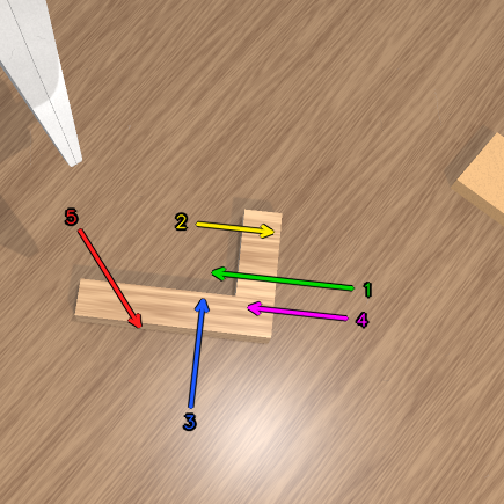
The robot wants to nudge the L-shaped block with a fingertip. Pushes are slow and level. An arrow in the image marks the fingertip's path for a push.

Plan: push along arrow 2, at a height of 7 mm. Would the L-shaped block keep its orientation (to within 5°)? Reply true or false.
false
